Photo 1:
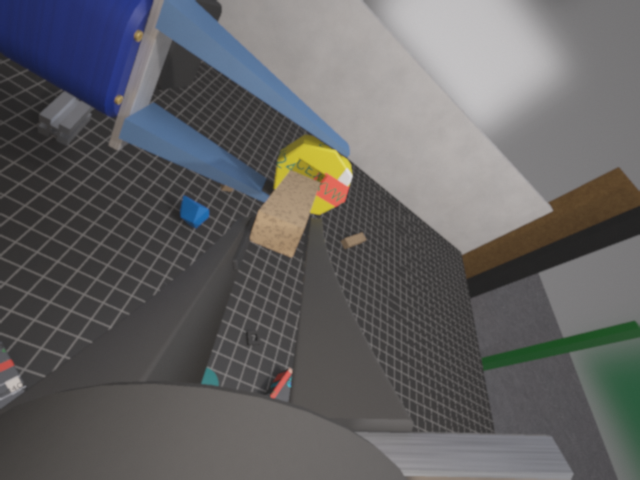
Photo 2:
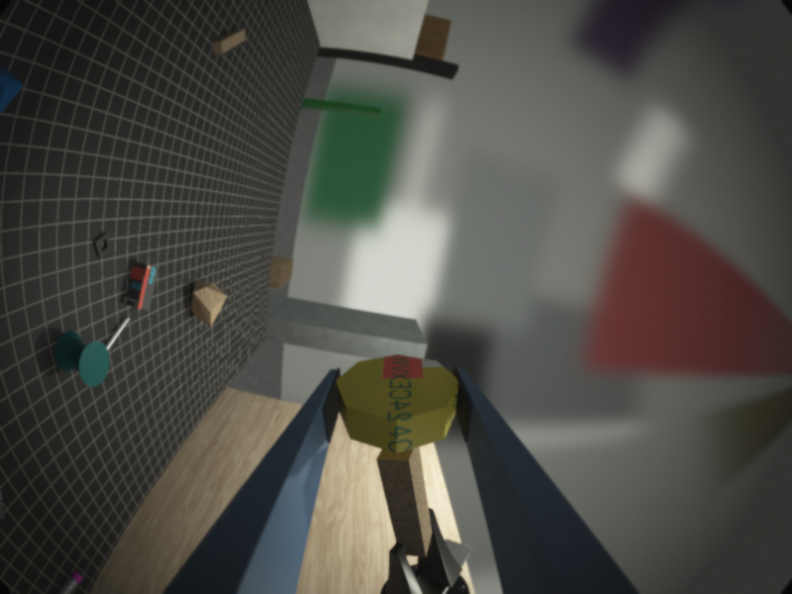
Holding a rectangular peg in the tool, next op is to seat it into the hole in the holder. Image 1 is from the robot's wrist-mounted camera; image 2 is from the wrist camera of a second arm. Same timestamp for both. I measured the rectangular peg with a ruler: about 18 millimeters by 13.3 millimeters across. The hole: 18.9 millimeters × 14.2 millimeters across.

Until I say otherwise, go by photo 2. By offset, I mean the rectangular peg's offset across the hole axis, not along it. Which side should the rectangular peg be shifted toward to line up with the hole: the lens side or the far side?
the far side

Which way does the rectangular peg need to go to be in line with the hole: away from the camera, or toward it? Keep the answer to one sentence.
It needs to go away from the camera.

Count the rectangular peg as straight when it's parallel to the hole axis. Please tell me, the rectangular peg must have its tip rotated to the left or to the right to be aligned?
To the right.

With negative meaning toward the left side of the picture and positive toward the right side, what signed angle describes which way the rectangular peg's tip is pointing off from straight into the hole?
-8°

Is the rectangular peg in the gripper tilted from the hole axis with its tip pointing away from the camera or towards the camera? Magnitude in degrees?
Away, 11°

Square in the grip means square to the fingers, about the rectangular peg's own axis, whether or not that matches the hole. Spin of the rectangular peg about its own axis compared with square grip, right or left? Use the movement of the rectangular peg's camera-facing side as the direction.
Right

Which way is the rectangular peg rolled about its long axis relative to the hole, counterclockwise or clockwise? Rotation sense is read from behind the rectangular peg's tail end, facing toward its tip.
Counterclockwise
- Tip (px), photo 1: [301, 187]
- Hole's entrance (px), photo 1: [305, 177]
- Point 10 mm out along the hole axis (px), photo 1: [305, 185]
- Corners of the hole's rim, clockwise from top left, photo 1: [298, 159], [325, 176], [312, 193], [286, 177]
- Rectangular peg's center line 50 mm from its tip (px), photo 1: [283, 219]
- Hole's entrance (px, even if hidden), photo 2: [400, 421]
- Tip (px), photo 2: [398, 447]
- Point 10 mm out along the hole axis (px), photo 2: [400, 440]
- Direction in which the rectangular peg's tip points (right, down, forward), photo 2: [-0.15, -0.99, -0.07]
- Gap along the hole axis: 12.7 mm
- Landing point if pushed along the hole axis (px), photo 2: [397, 424]
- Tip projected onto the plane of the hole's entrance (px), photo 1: [302, 176]

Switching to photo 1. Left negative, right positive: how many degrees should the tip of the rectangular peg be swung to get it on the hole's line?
-6°

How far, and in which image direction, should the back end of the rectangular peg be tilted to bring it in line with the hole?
6° to the right
